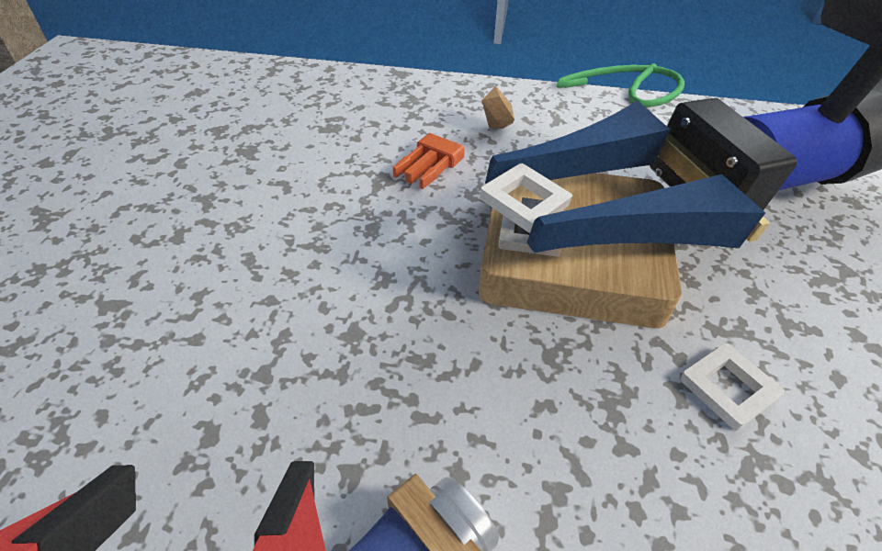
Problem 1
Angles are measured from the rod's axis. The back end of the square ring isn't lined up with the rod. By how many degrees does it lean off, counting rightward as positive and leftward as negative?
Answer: +6°
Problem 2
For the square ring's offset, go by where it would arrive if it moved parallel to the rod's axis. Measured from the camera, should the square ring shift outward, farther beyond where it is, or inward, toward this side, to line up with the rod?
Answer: Outward
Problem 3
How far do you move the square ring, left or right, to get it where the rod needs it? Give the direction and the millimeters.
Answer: 5.6 mm right
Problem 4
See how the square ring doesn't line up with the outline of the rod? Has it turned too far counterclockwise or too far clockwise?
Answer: clockwise
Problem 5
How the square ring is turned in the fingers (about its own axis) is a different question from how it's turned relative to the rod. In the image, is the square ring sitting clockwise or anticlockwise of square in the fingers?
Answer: anticlockwise
